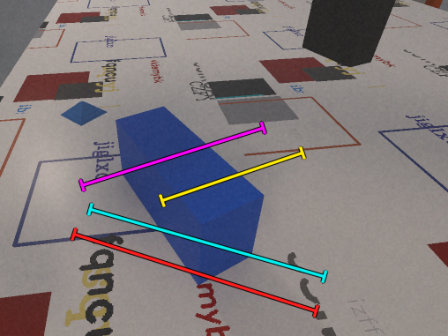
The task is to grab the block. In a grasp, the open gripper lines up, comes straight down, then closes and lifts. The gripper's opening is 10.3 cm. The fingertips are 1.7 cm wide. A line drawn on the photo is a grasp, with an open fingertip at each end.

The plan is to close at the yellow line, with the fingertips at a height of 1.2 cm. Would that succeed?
No.
